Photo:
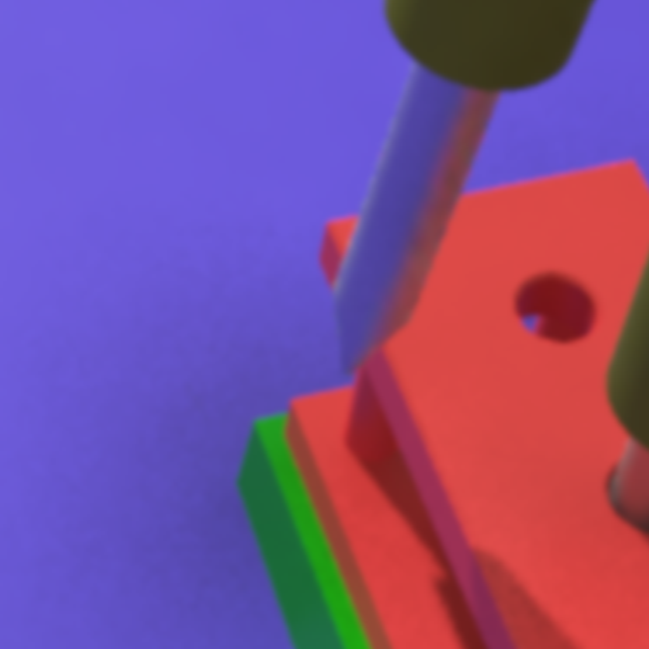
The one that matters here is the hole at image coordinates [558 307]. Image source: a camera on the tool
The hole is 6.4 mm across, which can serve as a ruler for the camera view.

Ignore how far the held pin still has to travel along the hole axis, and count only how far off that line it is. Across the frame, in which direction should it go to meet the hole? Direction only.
right
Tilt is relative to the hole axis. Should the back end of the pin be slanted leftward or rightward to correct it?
It should be slanted leftward.
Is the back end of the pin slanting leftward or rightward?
It slants rightward.
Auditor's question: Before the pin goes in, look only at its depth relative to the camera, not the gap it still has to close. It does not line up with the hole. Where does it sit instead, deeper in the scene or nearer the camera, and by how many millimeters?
Nearer the camera, 16 mm
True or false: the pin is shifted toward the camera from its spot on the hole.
True
